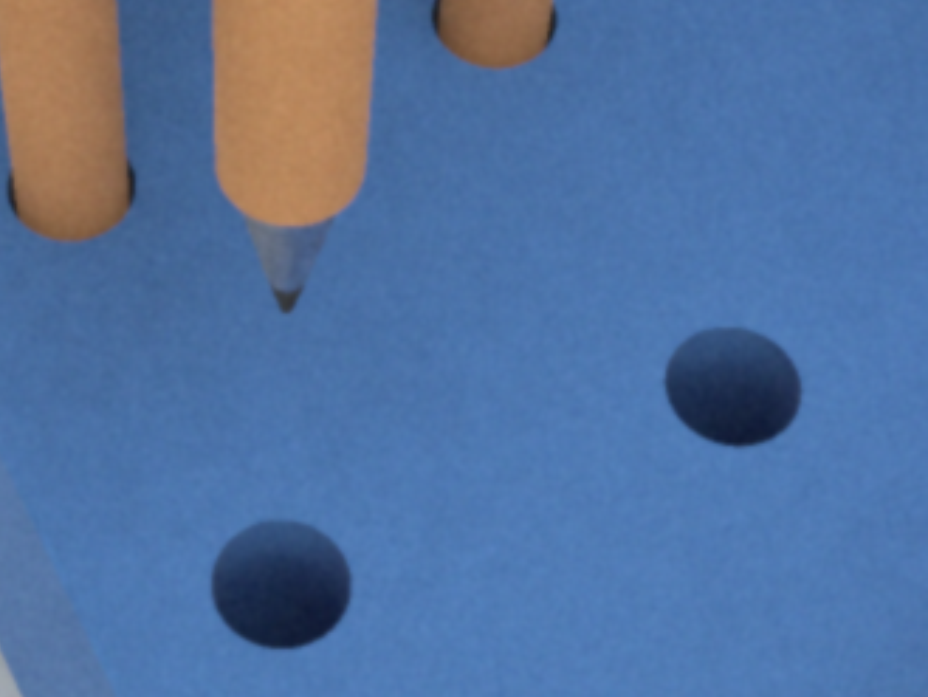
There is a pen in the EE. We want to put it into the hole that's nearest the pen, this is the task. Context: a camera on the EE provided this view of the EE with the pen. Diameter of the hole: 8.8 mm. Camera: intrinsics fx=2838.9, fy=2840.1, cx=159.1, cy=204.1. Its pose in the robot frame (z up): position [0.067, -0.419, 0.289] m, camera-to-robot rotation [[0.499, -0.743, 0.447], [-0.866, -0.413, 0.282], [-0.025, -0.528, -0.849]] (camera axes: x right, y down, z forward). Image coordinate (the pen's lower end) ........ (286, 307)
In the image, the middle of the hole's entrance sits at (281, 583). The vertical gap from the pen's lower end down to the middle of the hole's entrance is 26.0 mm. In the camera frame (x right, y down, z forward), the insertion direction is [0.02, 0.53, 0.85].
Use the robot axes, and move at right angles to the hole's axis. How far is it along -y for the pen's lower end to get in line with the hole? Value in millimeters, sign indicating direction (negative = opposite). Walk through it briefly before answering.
Move right ≈ 0.1 mm, along [0.46, -0.89, 0.00]
Move farther from the camera ≈ -5.1 mm, along [0.89, 0.46, 0.00]
y: 0.1 × -0.89 + -5.1 × 0.46 = -2.4 mm
So: 2.4
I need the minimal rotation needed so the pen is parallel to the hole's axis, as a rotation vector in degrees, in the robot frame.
[0, 0, 0]
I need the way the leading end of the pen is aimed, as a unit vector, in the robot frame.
[0.00, 0.00, -1.00]
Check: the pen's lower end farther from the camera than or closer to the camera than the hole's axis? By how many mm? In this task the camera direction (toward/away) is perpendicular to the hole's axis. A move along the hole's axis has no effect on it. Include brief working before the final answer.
Leading end at (286, 307), hole at (281, 583)
Gap along the axis ≈ 26.0 mm
Pushed straight in, it lands at (281, 510)
Its miss has a component of 73.2 px farther from the camera
Scale that way ≈ 14.47 px/mm
Offset = 73.2 / 14.47 = 5.1 mm
So: 5.1 mm farther
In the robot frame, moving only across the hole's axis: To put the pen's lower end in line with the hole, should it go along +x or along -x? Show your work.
Move right ≈ 0.1 mm, along [0.46, -0.89, 0.00]
Move farther from the camera ≈ -5.1 mm, along [0.89, 0.46, 0.00]
x: 0.1 × 0.46 + -5.1 × 0.89 = -4.5 mm
So: -x
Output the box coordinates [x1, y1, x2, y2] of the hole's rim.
[210, 520, 351, 649]
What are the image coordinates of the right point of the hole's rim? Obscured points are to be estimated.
(351, 586)
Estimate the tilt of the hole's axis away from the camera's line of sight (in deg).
24
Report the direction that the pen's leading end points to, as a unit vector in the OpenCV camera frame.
[0.02, 0.53, 0.85]
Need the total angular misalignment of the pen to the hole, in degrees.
0
